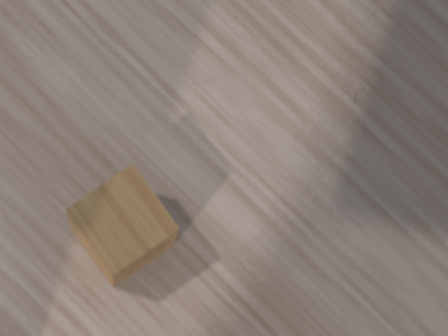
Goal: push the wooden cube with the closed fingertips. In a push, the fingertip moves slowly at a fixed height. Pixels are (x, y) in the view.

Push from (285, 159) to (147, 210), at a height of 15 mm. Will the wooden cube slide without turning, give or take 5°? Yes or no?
Yes
